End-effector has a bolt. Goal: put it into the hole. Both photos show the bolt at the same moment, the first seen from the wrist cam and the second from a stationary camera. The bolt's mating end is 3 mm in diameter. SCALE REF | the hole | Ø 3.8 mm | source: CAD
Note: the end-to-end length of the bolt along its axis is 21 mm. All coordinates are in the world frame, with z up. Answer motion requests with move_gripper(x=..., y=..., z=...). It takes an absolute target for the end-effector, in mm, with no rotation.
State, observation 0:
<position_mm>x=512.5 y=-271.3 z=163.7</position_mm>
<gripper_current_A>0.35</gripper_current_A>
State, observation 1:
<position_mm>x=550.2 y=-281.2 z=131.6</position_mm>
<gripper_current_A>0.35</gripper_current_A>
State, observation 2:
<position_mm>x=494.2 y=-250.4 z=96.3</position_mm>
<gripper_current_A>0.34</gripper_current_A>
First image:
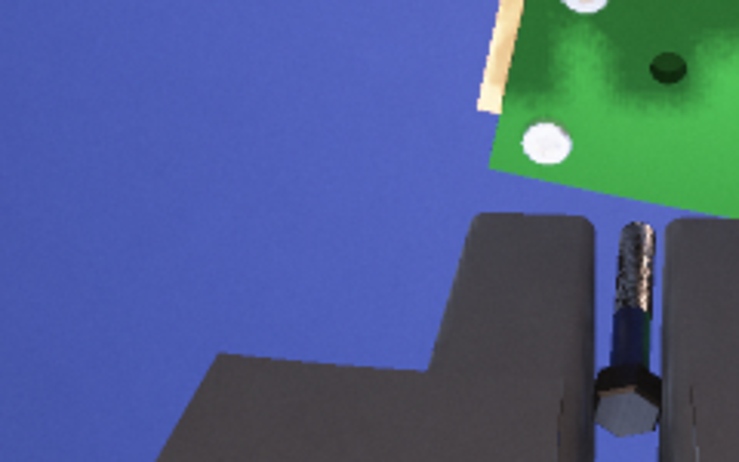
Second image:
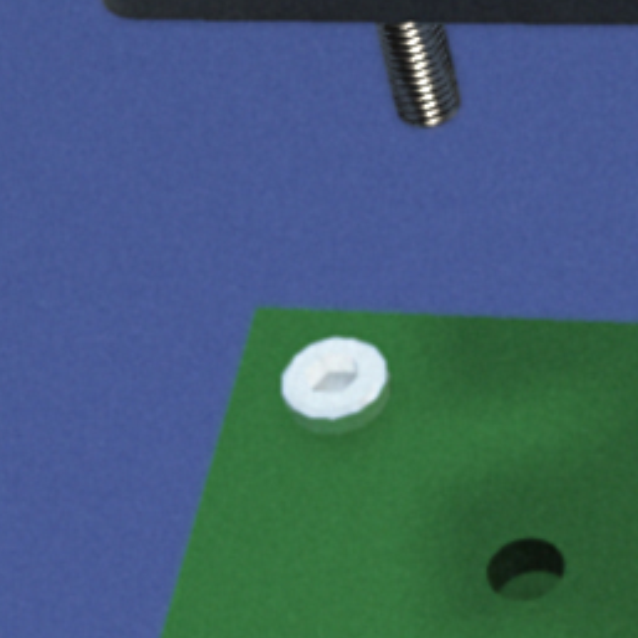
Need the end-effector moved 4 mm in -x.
move_gripper(x=490.2, y=-250.4, z=96.3)
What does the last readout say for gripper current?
0.34 A
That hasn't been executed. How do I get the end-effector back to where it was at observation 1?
move_gripper(x=550.2, y=-281.2, z=131.6)
